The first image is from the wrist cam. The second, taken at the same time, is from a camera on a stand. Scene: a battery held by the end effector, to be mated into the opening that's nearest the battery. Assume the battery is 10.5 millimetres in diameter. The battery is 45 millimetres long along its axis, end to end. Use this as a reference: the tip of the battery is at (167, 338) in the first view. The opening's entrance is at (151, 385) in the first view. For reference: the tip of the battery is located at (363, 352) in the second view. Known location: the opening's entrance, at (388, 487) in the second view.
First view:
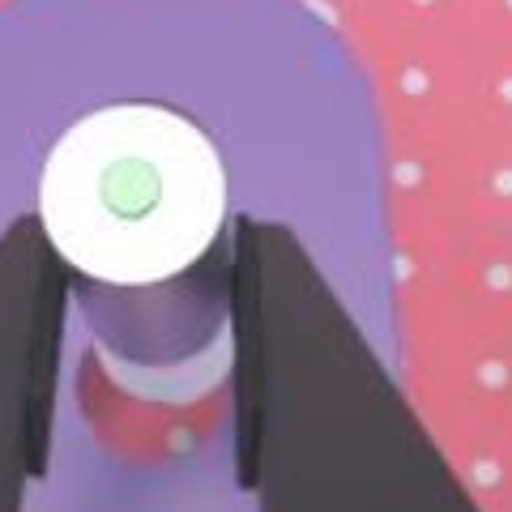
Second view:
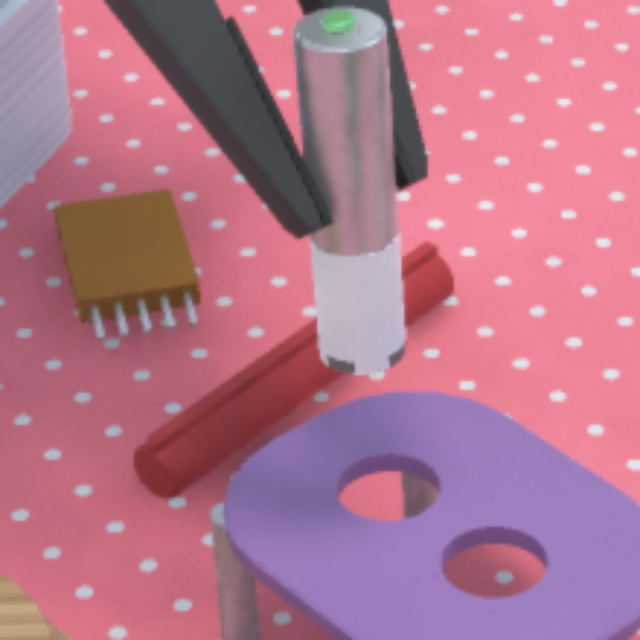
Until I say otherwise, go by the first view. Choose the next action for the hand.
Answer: Tilt the battery's upper end 3 deg toward the top of the picture, pivoting on its tip. Move the battery 2 mm left and 1 mm toward the top of the picture. Then push it straight in.
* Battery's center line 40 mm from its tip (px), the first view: (135, 209)
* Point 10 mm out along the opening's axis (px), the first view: (145, 359)
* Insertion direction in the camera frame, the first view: [0.14, 0.25, 0.96]
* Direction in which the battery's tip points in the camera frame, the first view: [0.14, 0.21, 0.97]
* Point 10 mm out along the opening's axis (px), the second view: (386, 425)
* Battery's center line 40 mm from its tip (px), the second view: (341, 58)
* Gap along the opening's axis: 22 mm
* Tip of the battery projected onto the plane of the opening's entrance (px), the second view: (369, 490)
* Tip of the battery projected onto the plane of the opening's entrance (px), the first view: (178, 397)
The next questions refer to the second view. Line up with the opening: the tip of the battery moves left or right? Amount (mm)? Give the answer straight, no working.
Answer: Right, 2 mm
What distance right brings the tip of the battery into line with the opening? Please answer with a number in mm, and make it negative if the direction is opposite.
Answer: 2
